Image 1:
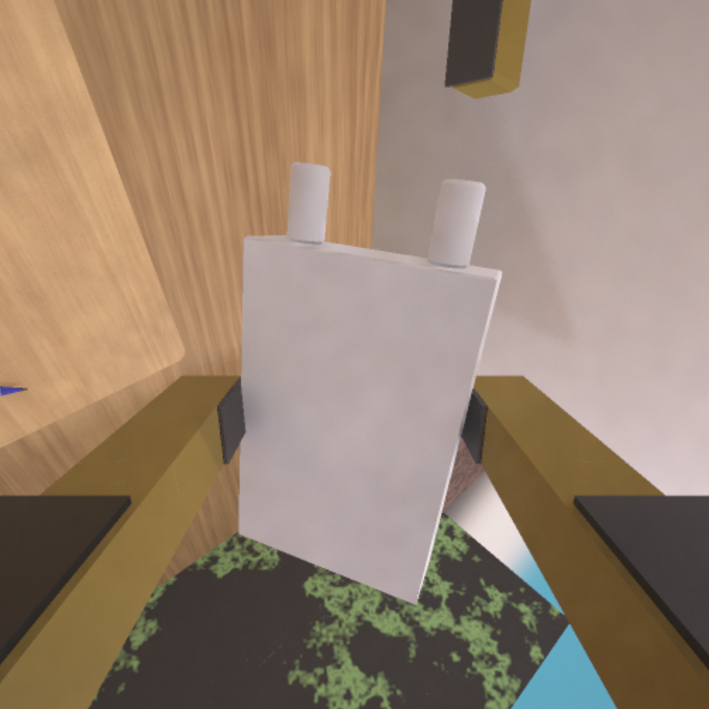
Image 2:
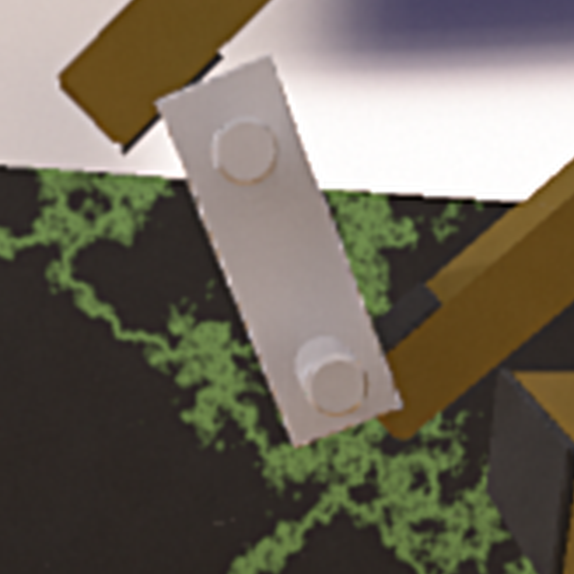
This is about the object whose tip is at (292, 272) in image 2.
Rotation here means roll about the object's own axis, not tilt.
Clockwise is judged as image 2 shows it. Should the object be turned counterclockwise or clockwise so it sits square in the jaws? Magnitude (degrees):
Counterclockwise, 21.3°
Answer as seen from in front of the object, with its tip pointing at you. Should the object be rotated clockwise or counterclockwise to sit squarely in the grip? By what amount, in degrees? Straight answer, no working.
Counterclockwise, 21.3°
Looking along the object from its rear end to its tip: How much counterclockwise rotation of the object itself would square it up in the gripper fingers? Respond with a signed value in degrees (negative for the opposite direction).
-21.3
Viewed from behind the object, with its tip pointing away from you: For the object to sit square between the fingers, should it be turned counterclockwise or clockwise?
Clockwise
